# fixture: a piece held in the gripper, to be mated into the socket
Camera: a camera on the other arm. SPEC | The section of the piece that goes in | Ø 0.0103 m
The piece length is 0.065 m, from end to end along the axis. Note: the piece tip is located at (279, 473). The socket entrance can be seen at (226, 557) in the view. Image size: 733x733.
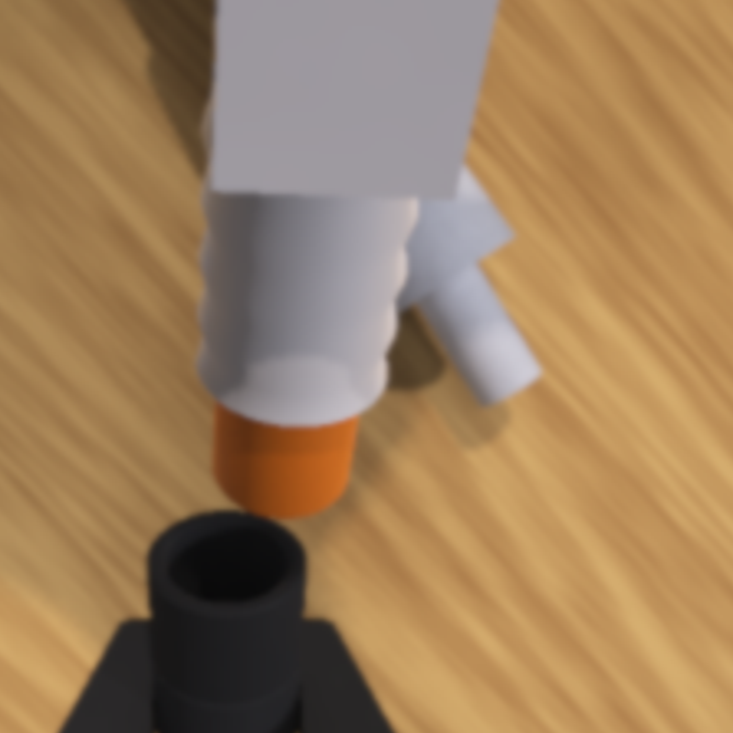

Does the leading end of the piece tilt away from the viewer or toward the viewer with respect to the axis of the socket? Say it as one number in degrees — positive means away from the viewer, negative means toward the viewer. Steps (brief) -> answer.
Leading end at (279, 473)
30 mm back along its center line: (322, 72)
If it were straight, that would be at (296, 52)
The difference has a component of 16.3 px toward the viewer
At about 5.17 px/mm, that's 16.3 / 5.17 = 3.2 mm
Its back end leans asin(3.2 / 30) = 6° that way, so its leading end points away from the viewer
=> 6
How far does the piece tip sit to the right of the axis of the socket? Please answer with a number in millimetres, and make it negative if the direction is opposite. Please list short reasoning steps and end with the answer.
Leading end at (279, 473), socket at (226, 557)
Gap along the axis ≈ 12.5 mm
Pushed straight in, it lands at (274, 593)
Its miss has a component of 48.5 px to the right
Scale that way ≈ 11.68 px/mm
Offset = 48.5 / 11.68 = 4.2 mm
=> 4.2
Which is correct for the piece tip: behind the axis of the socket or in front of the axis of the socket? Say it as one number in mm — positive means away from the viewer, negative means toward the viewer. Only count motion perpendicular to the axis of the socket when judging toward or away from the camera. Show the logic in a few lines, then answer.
Leading end at (279, 473), socket at (226, 557)
Gap along the axis ≈ 12.5 mm
Pushed straight in, it lands at (274, 593)
Its miss has a component of 35.6 px toward the viewer
Scale that way ≈ 7.81 px/mm
Offset = 35.6 / 7.81 = 4.6 mm
=> -4.6
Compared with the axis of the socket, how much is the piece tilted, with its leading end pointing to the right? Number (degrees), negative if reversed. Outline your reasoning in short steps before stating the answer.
Leading end at (279, 473)
30 mm back along its center line: (322, 72)
If it were straight, that would be at (296, 52)
The difference has a component of 24.4 px to the right
At about 17.76 px/mm, that's 24.4 / 17.76 = 1.4 mm
Its back end leans asin(1.4 / 30) = 3° that way, so its leading end points to the left
=> -3
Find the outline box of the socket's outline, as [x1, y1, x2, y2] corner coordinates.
[166, 519, 287, 598]
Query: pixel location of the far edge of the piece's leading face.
(279, 431)
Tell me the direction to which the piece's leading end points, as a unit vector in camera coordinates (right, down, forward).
[-0.04, 0.69, 0.72]
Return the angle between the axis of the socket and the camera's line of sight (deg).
49
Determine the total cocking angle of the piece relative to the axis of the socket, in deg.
7
